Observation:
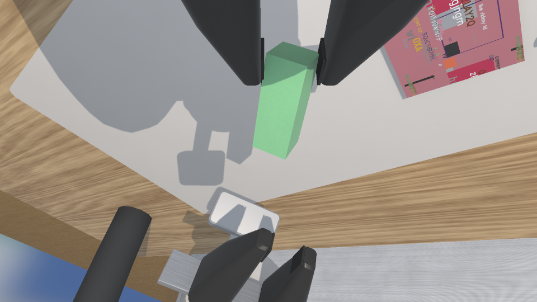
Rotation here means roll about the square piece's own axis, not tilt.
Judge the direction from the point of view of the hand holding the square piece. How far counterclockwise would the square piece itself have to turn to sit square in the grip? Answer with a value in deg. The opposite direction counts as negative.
26

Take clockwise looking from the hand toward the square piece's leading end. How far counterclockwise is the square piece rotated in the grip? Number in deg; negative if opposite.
-26

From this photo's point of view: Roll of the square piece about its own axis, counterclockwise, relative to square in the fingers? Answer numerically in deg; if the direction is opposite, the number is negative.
-26

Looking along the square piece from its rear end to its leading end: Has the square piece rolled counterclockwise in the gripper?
no
